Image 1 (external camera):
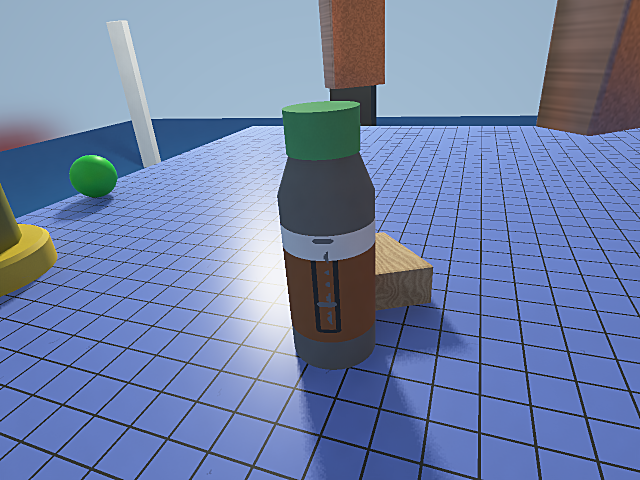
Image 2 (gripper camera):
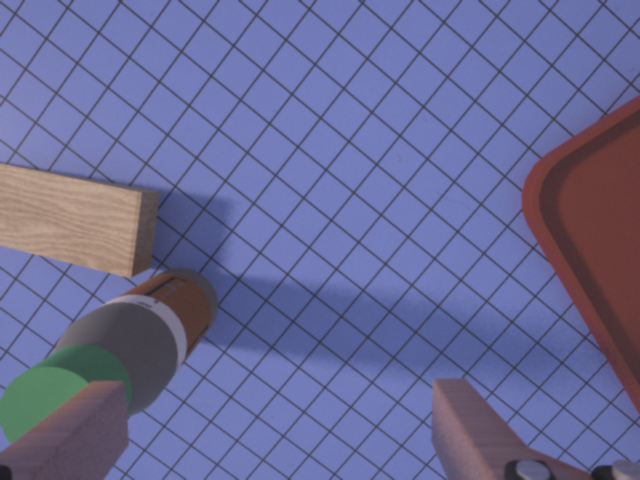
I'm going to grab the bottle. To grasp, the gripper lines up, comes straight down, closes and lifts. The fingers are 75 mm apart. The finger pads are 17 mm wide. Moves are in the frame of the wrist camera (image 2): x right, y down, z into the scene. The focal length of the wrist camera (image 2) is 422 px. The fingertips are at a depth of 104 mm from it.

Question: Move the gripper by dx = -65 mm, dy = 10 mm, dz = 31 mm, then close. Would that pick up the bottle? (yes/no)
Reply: yes
